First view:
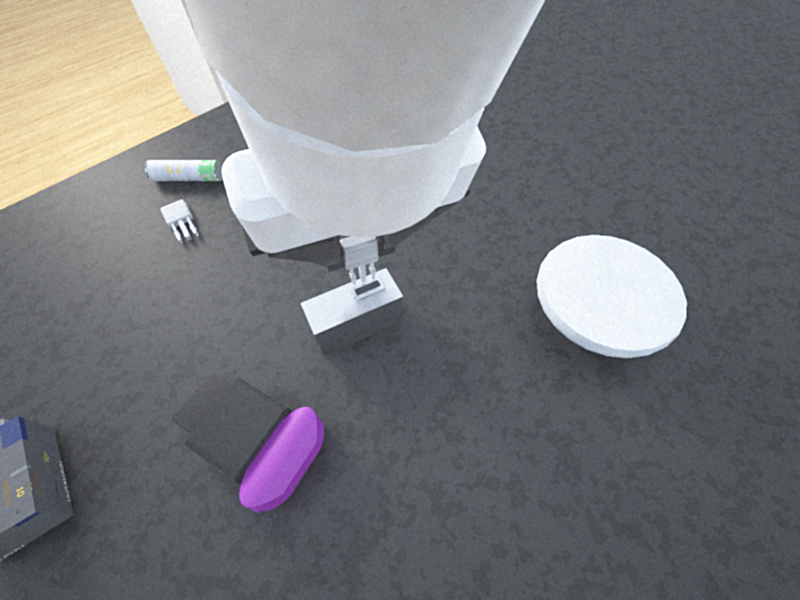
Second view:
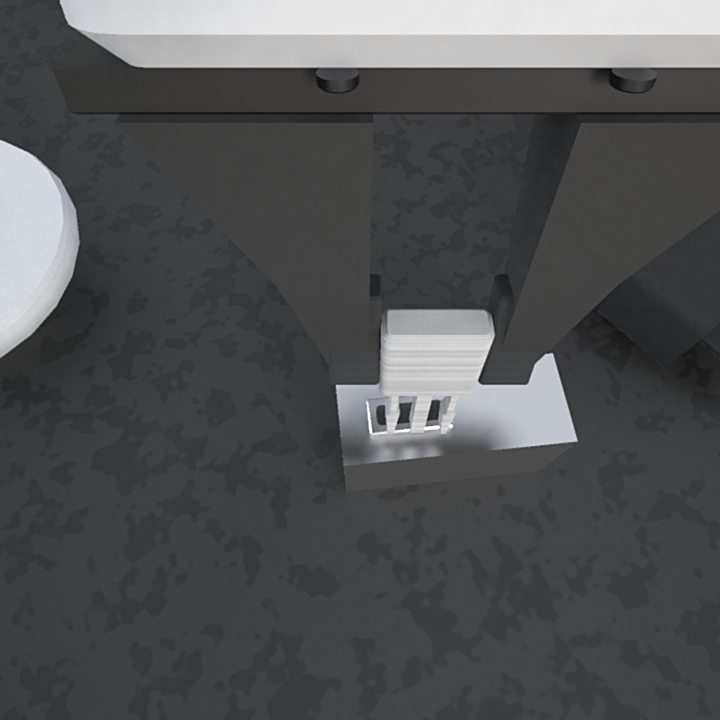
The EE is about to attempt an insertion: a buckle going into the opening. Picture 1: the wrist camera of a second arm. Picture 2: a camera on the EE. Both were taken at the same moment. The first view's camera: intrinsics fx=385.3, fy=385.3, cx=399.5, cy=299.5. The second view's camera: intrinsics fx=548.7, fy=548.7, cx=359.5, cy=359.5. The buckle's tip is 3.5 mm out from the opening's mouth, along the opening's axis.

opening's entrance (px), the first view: (367, 287)
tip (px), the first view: (363, 279)
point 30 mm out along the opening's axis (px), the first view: (363, 259)
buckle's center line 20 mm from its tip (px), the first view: (361, 263)
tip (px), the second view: (416, 425)
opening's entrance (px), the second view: (409, 412)
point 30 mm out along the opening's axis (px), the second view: (421, 366)
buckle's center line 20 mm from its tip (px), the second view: (424, 388)
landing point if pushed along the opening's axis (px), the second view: (415, 429)
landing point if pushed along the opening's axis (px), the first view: (363, 282)

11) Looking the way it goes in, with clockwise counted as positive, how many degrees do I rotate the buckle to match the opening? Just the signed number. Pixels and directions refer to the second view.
-6.2

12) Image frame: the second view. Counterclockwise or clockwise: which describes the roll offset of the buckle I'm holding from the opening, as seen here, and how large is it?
Clockwise, 6.2°.

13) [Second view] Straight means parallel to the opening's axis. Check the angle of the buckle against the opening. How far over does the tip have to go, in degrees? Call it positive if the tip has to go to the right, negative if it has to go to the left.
-2.1°

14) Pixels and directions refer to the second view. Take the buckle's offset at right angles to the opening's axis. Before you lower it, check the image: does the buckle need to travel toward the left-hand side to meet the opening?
Yes

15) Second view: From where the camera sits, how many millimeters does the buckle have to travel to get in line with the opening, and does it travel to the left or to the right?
2.5 mm, to the left

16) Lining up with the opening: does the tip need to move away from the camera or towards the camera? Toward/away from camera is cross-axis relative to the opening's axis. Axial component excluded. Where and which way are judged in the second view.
away

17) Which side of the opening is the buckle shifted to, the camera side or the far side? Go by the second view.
The camera side, 4.2 mm.

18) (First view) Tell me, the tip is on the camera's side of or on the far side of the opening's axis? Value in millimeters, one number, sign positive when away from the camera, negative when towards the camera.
4.5

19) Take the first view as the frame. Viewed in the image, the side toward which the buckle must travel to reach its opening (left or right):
Right

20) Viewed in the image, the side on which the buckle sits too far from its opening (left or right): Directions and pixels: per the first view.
Left
